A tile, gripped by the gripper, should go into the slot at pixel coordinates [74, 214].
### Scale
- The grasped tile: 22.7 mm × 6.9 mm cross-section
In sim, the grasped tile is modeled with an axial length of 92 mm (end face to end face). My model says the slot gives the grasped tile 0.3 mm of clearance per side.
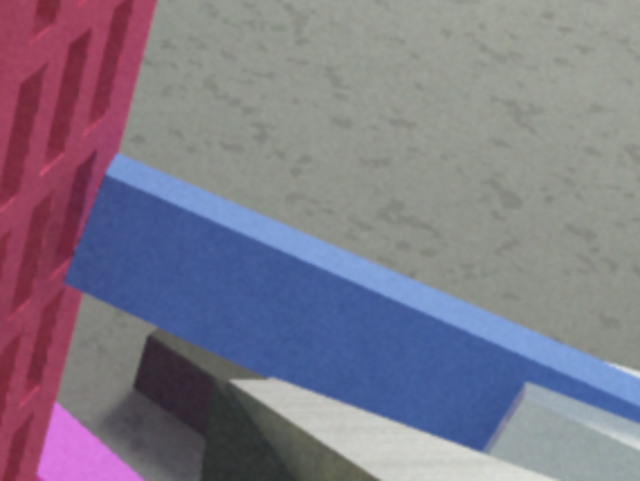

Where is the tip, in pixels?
(88, 218)
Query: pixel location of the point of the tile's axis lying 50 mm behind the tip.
(404, 359)
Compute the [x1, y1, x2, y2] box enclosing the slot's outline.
[50, 148, 98, 279]
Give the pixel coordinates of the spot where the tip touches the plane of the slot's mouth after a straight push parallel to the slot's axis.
(66, 207)
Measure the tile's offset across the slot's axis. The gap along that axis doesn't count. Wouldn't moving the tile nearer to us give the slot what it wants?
No
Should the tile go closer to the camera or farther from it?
Farther
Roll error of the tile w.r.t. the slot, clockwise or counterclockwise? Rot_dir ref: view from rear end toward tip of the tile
Clockwise
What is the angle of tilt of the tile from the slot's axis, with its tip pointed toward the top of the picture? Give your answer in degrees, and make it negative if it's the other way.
-2
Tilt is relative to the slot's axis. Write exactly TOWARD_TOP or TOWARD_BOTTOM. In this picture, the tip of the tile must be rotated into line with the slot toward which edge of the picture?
TOWARD_TOP
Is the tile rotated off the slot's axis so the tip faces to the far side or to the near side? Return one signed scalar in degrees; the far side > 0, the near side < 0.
-11
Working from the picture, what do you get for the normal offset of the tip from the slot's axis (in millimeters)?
6.0 mm
